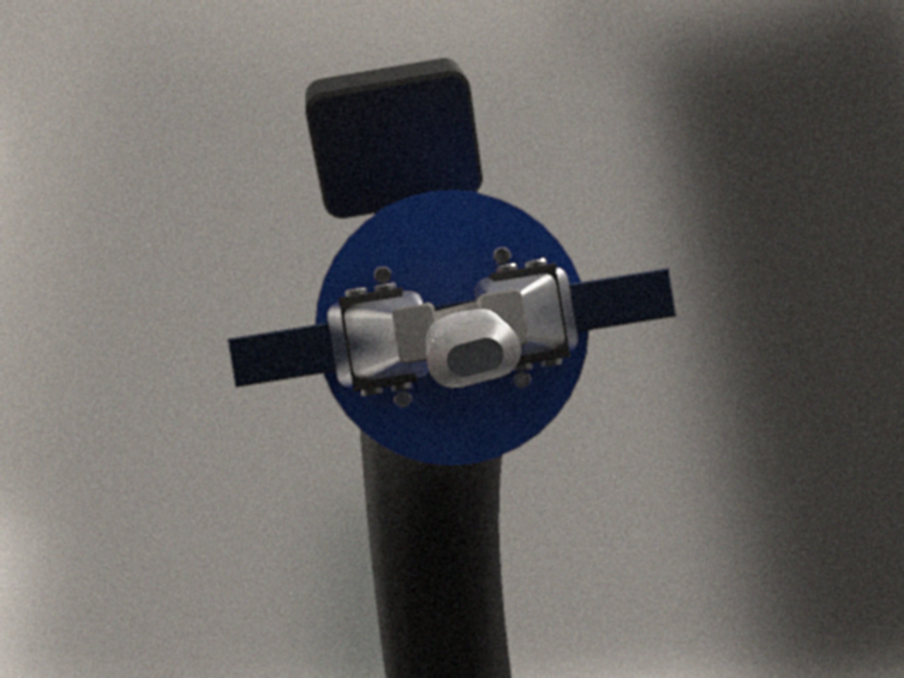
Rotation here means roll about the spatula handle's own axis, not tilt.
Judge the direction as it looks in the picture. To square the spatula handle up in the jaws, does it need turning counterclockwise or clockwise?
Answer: Clockwise
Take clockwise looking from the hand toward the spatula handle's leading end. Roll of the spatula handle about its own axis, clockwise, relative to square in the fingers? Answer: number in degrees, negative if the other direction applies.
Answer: 5
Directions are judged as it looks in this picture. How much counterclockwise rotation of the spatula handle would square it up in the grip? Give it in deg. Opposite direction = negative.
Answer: -5
